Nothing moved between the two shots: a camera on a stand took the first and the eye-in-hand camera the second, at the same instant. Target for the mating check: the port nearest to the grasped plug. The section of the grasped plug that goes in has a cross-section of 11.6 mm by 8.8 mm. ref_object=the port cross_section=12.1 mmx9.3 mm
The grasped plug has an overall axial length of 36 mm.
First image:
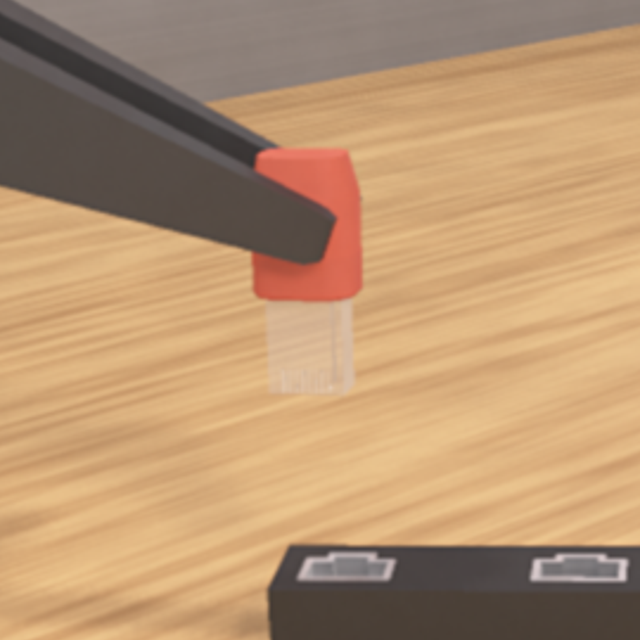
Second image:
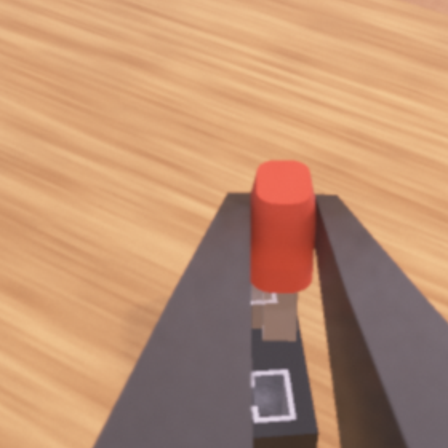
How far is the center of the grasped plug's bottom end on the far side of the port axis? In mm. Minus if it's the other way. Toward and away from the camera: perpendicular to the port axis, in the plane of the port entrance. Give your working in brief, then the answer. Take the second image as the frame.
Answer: The second image: lower end at (278, 320), port at (271, 395)
The first image: lower end at (312, 390), port at (347, 569)
Let g be the gap along the axis, d the offset away from the second image's camera, and s the offset to the right in the second image
s ≈ 0.7 mm
In the second image it looks 15.1 mm out along the axis: 0.63 g + 0.78 d = 15.1
In the first image it looks 27.4 mm out along the axis: 0.94 g - 0.11 d - 0.33 s = 27.4
Solving: g = 28.9 mm, d = -4.0 mm
Answer: -4.0
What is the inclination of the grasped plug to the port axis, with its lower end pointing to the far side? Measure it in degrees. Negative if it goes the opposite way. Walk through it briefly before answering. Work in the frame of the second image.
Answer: If it were straight, the grasped plug would be seen about 43° from end-on
It's seen about 44° from end-on
Its tail end leans 44 - 43 = 1° to the far side, so its lower end points to the near side
Answer: -1
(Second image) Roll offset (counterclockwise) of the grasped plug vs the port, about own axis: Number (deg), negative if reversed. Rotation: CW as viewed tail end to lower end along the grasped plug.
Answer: -6
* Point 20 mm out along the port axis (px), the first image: (340, 446)
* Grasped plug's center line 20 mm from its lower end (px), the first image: (307, 260)
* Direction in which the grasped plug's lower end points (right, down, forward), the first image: [0.04, 0.96, 0.29]
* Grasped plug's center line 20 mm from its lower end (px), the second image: (281, 247)
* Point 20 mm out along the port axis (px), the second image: (274, 335)
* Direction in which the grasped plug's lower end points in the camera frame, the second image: [-0.03, 0.78, 0.63]
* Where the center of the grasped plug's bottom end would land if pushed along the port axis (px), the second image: (273, 409)
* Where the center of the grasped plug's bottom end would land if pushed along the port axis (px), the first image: (322, 569)
